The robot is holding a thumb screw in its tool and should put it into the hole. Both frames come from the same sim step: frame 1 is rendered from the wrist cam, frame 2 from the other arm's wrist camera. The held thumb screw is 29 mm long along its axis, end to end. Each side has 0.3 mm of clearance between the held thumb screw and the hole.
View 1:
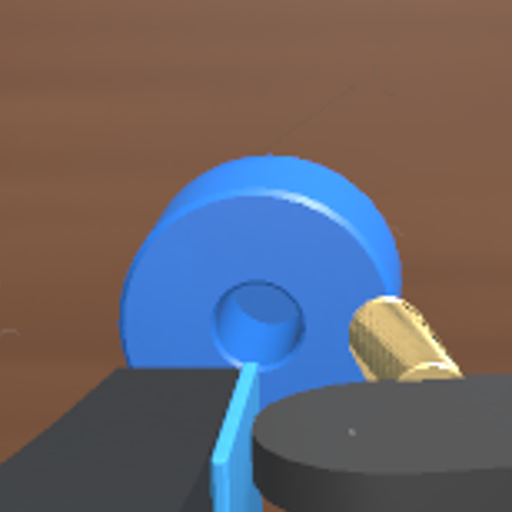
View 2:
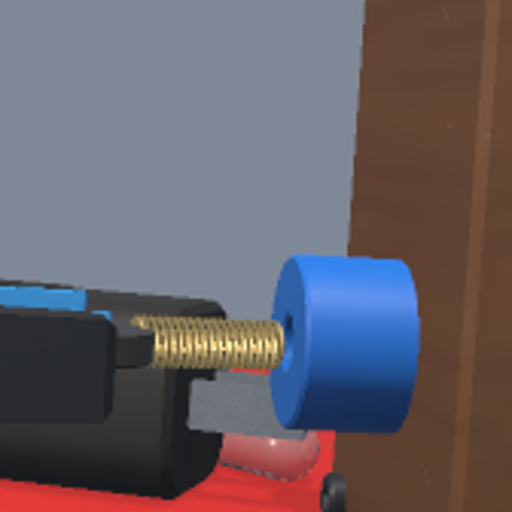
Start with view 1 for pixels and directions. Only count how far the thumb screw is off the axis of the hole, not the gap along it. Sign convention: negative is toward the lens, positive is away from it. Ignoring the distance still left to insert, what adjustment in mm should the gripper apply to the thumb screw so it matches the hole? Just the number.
2

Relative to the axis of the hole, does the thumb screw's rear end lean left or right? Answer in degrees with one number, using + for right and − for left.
11.0

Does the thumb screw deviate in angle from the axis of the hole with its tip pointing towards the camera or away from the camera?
Away

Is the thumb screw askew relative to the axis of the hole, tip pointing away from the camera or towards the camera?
Away

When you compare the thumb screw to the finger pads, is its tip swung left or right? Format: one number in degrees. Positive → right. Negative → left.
-11.4

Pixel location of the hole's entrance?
(257, 326)

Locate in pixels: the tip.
(386, 333)

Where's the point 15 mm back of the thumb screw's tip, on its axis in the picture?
(432, 407)

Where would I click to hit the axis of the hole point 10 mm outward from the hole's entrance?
(242, 373)

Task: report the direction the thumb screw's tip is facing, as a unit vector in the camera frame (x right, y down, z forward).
[-0.20, -0.25, 0.95]

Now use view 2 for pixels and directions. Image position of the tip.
(275, 345)

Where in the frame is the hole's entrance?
(286, 341)

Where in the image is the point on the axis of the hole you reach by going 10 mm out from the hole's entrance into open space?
(190, 336)

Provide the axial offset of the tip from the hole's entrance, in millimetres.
3

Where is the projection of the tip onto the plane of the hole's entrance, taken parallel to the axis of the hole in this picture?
(304, 346)

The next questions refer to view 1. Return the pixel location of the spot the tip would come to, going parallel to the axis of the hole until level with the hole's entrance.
(387, 320)
